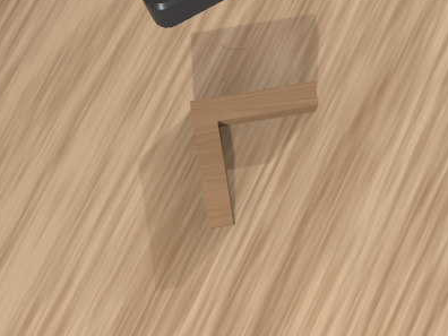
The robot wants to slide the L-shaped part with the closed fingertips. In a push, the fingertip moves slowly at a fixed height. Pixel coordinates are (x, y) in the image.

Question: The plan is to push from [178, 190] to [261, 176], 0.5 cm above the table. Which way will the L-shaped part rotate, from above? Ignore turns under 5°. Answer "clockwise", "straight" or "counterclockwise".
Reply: counterclockwise
